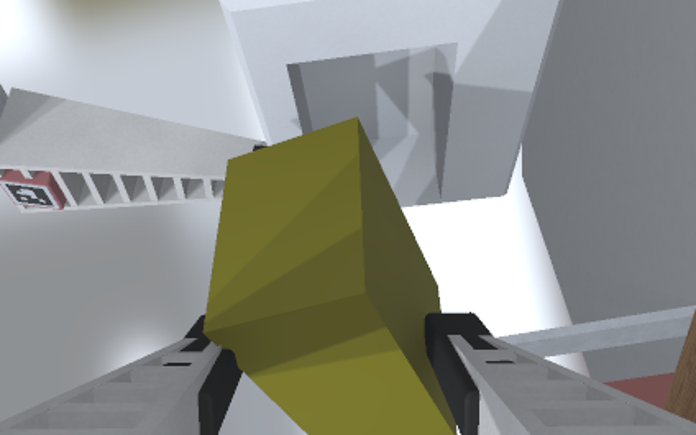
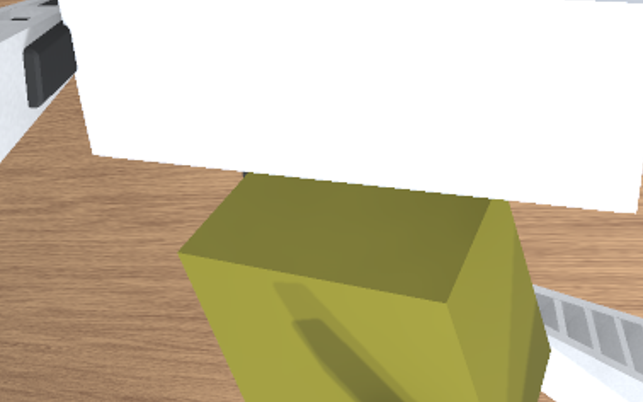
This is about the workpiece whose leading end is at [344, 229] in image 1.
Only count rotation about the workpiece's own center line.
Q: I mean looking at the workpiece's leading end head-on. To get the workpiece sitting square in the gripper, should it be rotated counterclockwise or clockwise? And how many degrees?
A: counterclockwise, 21.8°
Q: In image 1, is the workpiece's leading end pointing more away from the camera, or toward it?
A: away
